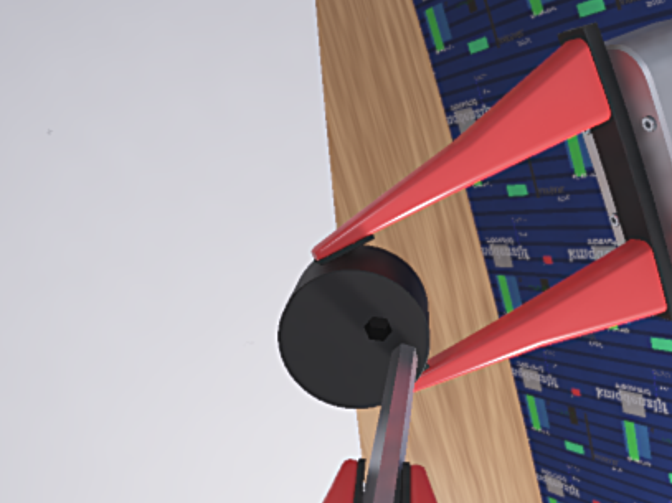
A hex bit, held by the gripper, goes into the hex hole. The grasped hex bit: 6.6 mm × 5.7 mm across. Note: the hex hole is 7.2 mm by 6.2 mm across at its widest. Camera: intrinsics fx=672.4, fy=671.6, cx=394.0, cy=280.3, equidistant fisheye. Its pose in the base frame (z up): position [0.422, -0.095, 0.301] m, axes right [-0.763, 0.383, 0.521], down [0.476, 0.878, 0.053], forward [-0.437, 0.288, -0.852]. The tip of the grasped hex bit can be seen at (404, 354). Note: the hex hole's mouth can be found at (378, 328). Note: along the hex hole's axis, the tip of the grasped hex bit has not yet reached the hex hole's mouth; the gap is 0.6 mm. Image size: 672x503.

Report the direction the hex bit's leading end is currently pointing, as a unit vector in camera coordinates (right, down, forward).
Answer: [0.08, -0.34, 0.94]
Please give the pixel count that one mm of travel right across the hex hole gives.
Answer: 4.1
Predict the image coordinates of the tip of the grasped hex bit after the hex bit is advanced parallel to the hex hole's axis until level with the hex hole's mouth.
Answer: (404, 353)
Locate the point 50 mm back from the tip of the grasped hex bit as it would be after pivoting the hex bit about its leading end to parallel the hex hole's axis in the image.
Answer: (400, 470)
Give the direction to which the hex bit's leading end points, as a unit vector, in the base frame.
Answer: [-0.64, 0.00, -0.77]
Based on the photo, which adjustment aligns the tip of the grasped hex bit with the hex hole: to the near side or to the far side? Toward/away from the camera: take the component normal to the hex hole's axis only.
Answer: Near side
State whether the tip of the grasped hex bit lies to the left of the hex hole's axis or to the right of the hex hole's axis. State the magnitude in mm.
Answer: Right, 7.1 mm
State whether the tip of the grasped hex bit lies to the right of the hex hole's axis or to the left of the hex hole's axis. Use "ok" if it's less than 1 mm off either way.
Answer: Right
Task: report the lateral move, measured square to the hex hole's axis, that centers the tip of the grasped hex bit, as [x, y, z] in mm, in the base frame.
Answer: [2.9, -8.6, -2.1]
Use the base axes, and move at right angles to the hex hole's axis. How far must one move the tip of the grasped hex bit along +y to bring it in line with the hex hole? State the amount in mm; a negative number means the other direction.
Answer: -8.6
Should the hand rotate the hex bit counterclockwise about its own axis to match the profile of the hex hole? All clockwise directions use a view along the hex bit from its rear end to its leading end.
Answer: Yes
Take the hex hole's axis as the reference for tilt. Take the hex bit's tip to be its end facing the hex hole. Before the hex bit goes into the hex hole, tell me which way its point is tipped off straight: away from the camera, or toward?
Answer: Toward
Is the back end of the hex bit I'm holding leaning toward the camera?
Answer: No.
